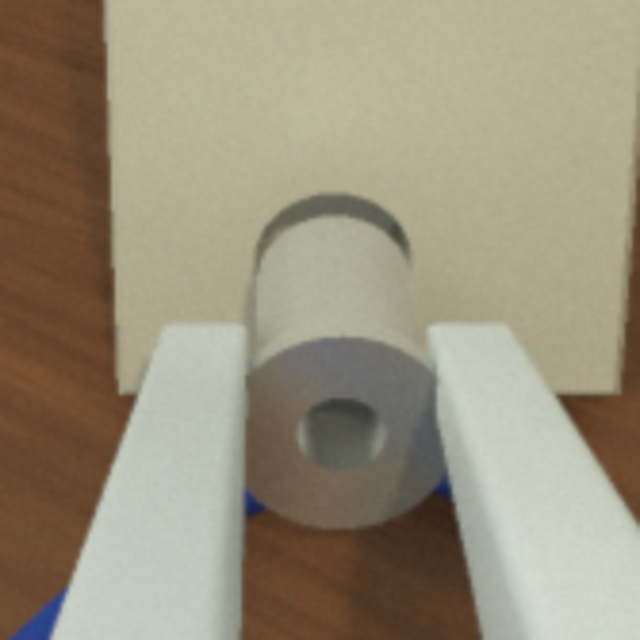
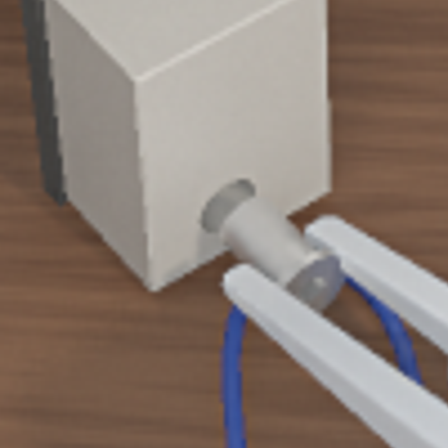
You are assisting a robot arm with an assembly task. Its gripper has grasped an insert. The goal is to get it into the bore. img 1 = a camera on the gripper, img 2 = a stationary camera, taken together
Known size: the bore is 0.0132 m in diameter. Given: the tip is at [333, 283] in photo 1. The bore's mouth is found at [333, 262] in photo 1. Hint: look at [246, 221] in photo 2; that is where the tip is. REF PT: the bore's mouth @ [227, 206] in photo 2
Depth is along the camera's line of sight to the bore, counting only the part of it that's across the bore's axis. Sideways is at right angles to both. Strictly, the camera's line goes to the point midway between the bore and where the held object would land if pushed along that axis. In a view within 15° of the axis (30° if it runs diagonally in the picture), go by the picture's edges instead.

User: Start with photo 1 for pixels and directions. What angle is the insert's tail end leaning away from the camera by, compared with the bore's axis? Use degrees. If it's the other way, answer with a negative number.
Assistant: 0.0
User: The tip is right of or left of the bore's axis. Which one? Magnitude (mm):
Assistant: 0.0 mm
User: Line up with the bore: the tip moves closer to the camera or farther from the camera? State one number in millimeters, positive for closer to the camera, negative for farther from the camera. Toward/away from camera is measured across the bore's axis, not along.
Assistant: -1.9
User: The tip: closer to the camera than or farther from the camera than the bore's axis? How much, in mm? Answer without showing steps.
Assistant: Closer, 1.9 mm
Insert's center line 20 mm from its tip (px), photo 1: [340, 425]
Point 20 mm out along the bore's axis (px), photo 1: [339, 396]
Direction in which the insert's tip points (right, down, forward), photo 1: [0.00, -0.44, 0.90]
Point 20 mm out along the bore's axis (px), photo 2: [288, 270]
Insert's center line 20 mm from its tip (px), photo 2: [307, 286]
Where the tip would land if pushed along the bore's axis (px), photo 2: [226, 200]
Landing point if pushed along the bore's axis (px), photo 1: [331, 243]
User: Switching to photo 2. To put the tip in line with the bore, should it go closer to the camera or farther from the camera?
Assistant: Farther
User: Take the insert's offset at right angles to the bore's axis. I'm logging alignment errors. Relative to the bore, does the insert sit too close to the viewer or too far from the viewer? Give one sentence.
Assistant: It sits too close to the viewer.
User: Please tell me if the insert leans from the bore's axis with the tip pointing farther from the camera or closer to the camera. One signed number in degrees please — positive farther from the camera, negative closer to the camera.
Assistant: 0.0
